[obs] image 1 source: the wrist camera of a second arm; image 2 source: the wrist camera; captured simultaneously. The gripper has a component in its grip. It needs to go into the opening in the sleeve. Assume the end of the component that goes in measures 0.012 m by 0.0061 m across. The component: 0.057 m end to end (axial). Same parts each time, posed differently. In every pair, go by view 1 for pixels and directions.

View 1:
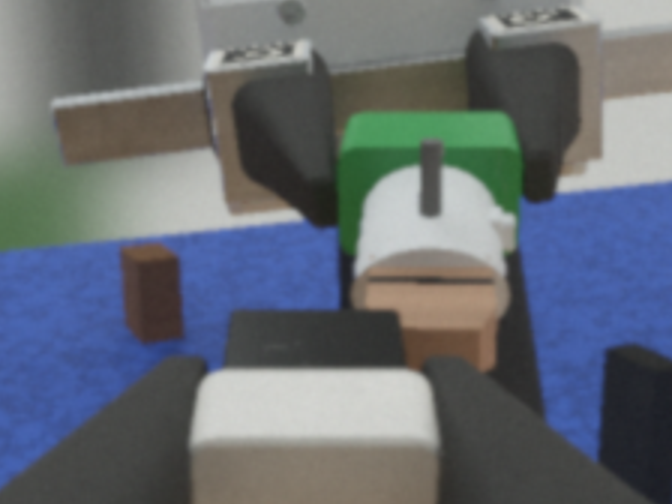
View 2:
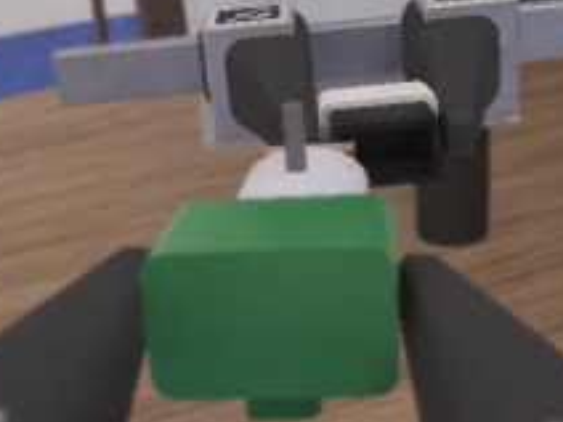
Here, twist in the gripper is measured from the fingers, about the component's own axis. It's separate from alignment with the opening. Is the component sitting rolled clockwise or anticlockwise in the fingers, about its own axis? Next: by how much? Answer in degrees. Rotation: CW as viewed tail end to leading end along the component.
anticlockwise, 5°

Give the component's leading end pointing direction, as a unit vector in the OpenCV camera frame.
[-0.08, 0.45, -0.89]

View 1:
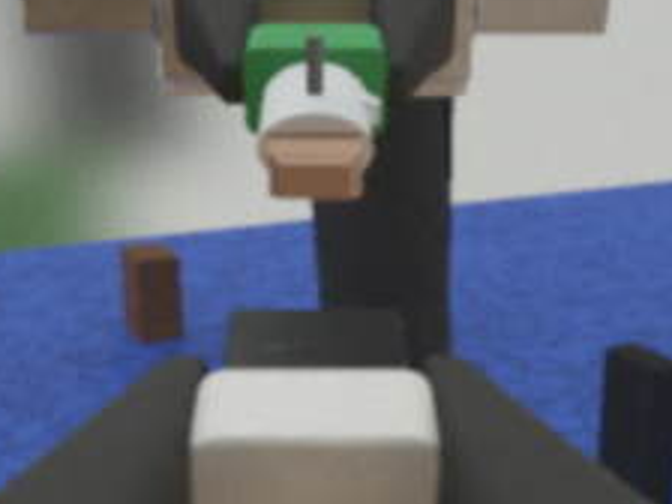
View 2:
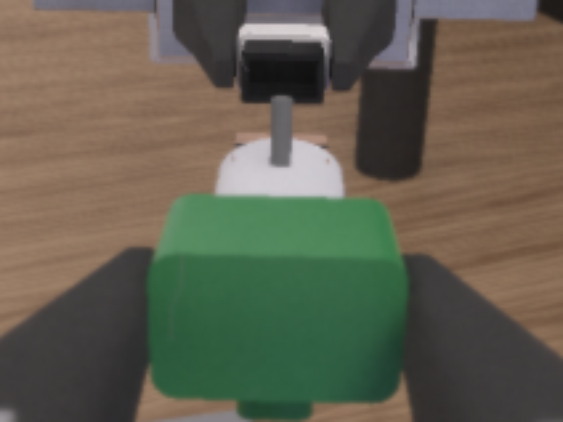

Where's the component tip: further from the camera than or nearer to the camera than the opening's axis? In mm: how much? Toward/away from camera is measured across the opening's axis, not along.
0.0 mm

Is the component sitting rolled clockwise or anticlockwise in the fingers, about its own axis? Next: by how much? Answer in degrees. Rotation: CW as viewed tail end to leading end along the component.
0°

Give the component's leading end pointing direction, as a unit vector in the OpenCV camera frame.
[0.00, 0.48, -0.88]

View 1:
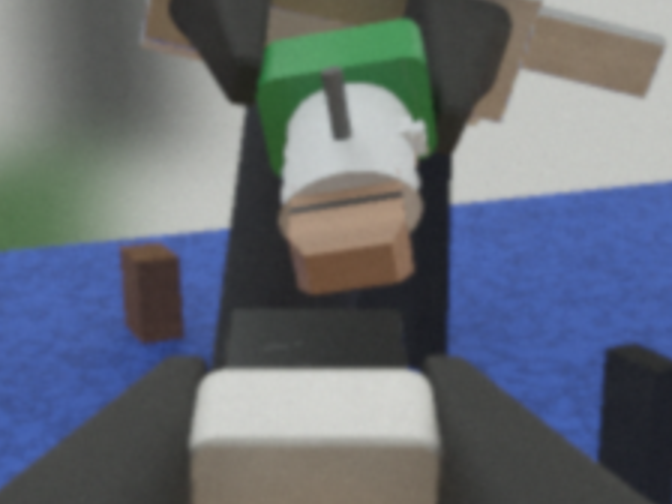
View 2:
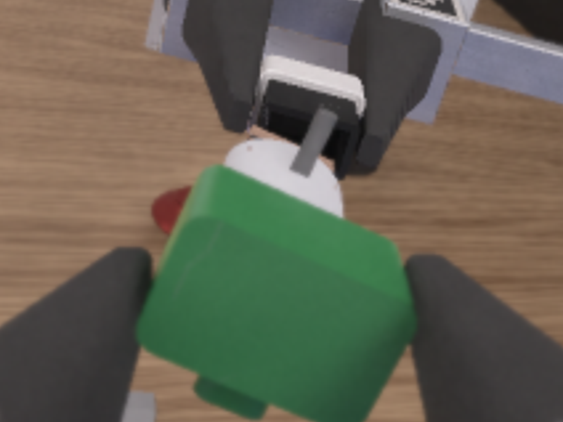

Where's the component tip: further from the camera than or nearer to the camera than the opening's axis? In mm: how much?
nearer, 1.8 mm

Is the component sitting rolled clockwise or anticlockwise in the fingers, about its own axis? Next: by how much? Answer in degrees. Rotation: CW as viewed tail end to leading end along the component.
clockwise, 24°

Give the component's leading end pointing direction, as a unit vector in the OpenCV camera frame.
[-0.01, 0.55, -0.84]

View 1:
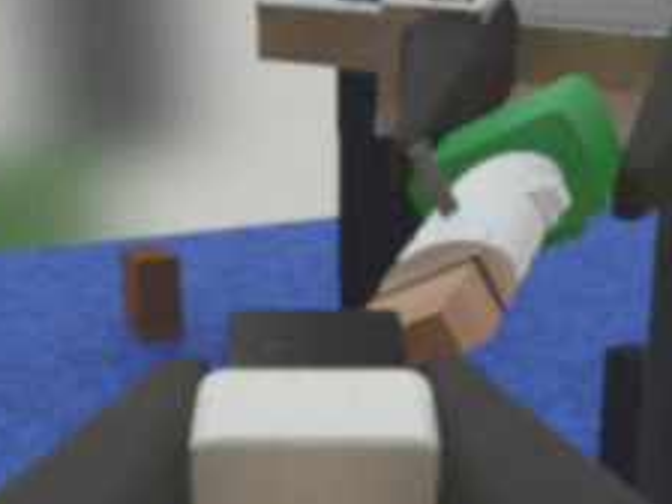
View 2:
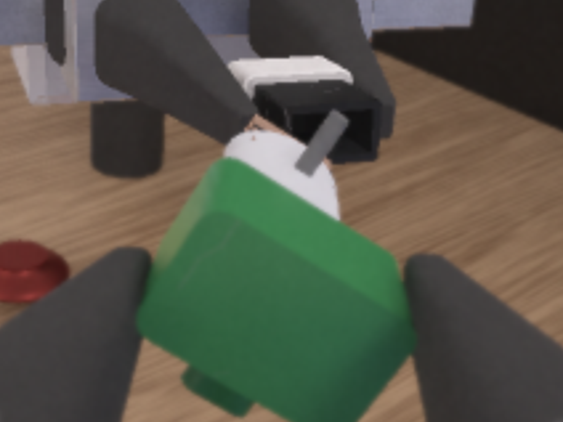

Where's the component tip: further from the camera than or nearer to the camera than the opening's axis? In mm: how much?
further, 1.5 mm

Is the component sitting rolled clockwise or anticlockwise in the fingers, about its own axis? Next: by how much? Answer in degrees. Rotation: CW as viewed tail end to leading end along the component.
clockwise, 32°

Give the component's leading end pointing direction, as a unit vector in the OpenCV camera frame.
[-0.35, 0.47, -0.81]
